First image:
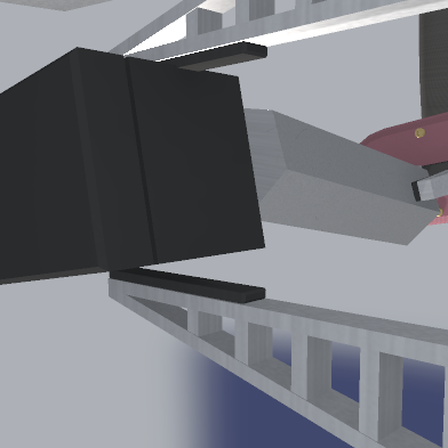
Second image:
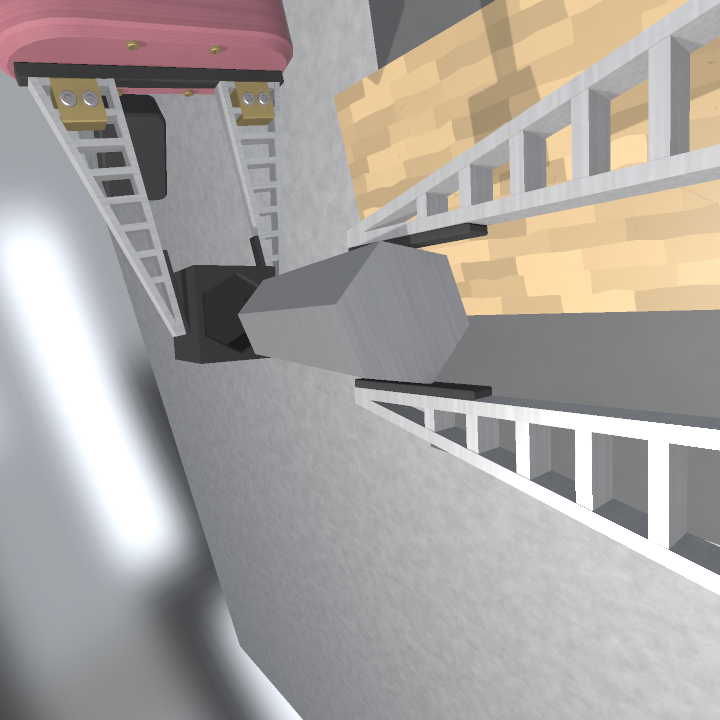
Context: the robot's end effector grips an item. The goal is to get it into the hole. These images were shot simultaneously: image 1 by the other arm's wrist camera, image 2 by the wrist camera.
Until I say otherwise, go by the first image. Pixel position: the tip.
(234, 160)
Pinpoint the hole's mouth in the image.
(178, 180)
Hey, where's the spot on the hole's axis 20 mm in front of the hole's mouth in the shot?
(227, 180)
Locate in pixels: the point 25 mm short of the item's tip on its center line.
(283, 174)
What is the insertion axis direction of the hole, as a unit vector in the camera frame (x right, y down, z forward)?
[-0.75, 0.06, -0.66]
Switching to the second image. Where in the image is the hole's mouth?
(239, 313)
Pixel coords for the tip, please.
(279, 319)
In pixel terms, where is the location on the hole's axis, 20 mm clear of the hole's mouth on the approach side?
(256, 311)
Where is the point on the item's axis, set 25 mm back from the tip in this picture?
(298, 319)
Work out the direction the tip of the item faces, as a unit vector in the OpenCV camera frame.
[-0.42, -0.06, 0.91]
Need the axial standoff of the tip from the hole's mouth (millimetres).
29.6 mm
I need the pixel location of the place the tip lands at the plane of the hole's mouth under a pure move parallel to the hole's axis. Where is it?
(252, 321)
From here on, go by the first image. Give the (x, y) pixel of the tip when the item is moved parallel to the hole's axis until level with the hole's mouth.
(163, 159)
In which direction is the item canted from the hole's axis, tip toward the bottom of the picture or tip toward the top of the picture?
Up
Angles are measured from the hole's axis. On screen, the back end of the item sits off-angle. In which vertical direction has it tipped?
Down
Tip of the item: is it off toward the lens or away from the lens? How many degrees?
Away from the lens, 1.7°
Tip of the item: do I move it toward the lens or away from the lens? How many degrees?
Toward the lens, 1.7°
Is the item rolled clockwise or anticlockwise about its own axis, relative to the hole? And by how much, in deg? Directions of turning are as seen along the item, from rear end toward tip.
Anticlockwise, 20.3 degrees
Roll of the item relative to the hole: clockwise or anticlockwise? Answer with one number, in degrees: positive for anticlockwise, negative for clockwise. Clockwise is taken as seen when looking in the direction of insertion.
20.3
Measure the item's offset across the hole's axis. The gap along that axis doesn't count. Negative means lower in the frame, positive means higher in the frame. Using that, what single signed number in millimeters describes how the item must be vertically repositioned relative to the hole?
-5.3 mm
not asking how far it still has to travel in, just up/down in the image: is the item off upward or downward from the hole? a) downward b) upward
b
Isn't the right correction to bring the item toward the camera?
Yes
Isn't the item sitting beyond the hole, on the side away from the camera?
Yes
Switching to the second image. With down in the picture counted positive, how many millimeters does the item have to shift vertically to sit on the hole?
-4.0 mm
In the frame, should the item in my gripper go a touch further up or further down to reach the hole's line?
up
